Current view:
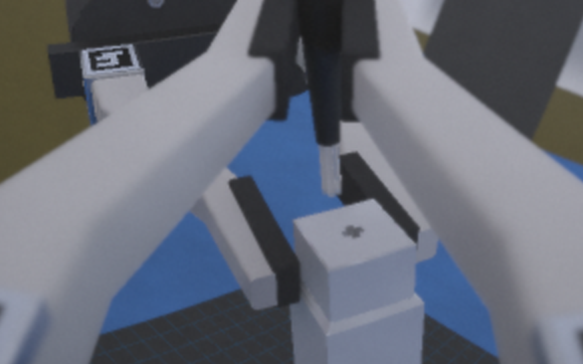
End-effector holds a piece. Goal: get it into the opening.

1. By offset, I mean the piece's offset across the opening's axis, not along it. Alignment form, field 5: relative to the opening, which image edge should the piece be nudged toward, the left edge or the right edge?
Right edge

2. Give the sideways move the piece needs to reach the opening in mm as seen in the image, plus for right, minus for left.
+3.8 mm

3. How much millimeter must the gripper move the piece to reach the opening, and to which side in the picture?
3.8 mm to the right

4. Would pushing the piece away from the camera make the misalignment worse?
Yes

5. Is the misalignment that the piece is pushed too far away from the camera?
Yes

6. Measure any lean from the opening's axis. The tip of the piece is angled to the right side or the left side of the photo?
It is angled to the right side.

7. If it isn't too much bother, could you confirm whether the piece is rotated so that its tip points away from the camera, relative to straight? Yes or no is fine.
Yes

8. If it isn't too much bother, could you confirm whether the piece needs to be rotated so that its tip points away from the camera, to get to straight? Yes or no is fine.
No
